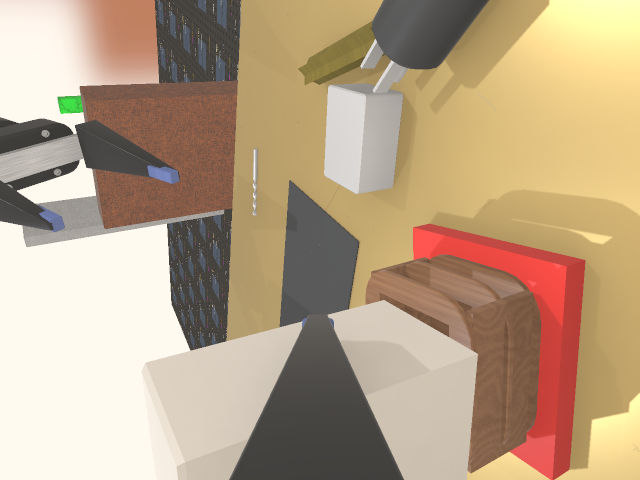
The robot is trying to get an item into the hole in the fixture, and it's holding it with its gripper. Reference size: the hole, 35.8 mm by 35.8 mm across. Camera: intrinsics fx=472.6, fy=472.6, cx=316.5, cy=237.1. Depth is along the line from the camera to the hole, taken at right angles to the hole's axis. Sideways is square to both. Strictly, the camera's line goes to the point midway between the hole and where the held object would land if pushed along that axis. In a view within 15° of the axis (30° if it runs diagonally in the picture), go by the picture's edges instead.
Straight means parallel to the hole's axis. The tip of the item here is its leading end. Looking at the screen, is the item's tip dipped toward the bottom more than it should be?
Yes

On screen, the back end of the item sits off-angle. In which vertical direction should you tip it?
Down

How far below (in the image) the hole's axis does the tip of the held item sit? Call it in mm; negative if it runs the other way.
9

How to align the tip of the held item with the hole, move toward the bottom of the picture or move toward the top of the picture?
Up

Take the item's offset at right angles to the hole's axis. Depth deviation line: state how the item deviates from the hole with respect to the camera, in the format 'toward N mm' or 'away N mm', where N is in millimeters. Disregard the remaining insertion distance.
toward 33 mm

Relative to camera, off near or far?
Near

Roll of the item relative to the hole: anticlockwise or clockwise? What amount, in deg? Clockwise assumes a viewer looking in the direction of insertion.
3° clockwise

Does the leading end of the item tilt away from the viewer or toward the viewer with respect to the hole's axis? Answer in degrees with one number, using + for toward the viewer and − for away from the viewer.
-1

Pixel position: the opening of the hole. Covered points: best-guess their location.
[412, 354]

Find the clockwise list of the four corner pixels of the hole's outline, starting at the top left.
[379, 292], [448, 325], [448, 424], [383, 376]

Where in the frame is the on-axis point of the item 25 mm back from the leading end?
[347, 411]

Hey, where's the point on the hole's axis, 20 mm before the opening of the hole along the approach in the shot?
[365, 372]

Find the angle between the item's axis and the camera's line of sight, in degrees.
55

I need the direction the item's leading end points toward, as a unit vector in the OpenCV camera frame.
[0.87, -0.15, 0.46]

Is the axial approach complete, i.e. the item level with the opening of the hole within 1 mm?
No

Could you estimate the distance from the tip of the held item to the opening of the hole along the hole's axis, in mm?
22

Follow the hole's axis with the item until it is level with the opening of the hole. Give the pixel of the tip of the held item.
[484, 356]
